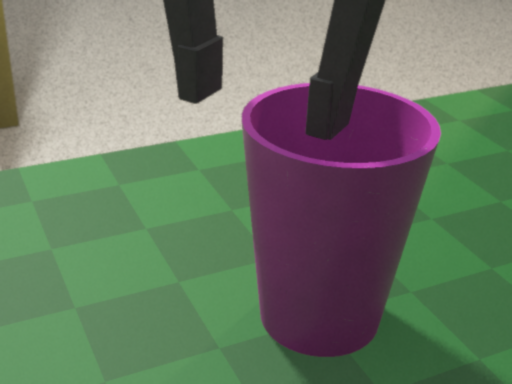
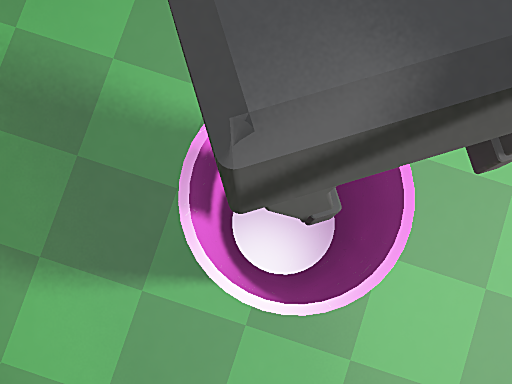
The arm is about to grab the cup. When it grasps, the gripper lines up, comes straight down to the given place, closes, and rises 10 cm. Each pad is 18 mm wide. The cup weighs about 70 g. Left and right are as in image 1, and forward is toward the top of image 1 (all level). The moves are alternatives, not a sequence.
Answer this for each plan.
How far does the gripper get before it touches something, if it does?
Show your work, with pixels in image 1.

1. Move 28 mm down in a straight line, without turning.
Path of the gripper's tip: (261, 110) to (258, 169)
Height above the table: 95 mm to 67 mm
Nothing is in the way.
Answer: All the way

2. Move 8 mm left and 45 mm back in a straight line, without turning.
Path of the gripper's tip: (261, 110) to (240, 160)
Height above the table: 95 mm to 95 mm
After 25 mm, a finger hits the cup at (318, 169).
Answer: About 25 mm
